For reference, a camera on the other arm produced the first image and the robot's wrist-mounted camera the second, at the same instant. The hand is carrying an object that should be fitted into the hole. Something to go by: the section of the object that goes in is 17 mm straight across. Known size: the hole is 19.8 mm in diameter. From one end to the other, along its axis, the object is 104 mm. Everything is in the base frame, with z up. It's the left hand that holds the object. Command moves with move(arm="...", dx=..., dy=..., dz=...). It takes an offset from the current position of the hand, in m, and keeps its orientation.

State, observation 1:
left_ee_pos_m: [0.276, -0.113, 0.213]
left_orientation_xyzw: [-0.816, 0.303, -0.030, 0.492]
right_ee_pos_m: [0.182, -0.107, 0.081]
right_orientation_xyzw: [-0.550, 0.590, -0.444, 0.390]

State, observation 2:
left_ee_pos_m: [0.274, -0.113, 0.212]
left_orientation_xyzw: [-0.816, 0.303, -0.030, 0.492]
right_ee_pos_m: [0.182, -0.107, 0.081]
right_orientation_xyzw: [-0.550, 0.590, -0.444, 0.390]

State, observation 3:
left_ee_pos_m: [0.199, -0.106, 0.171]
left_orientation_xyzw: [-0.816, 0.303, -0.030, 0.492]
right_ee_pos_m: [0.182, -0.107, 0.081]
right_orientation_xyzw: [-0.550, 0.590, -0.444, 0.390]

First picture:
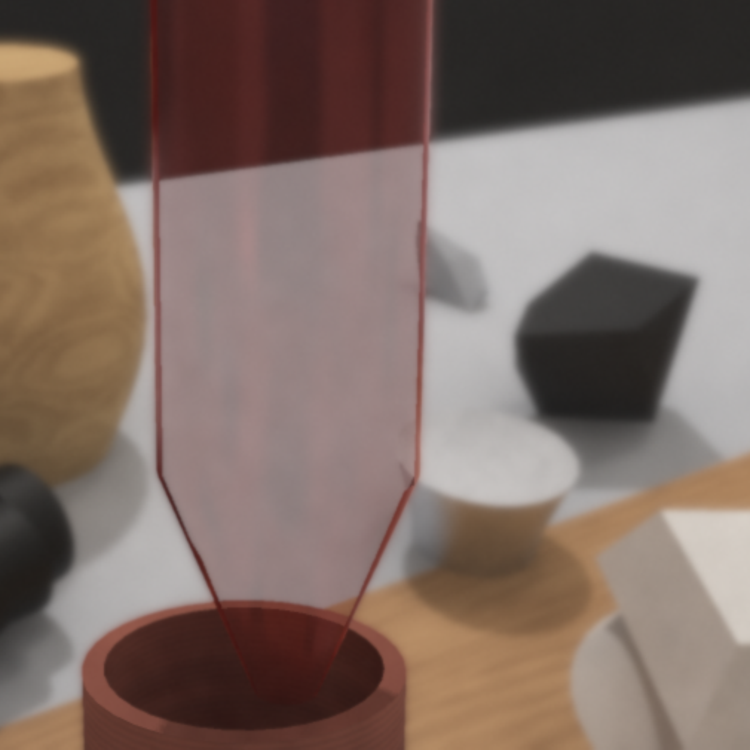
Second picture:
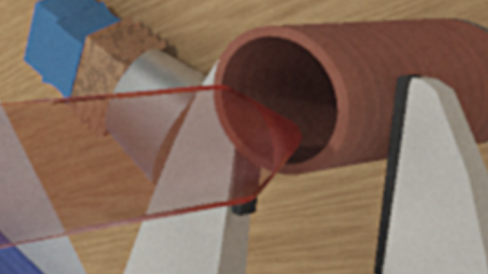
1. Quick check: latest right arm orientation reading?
[-0.550, 0.590, -0.444, 0.390]
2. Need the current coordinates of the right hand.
[0.182, -0.107, 0.081]
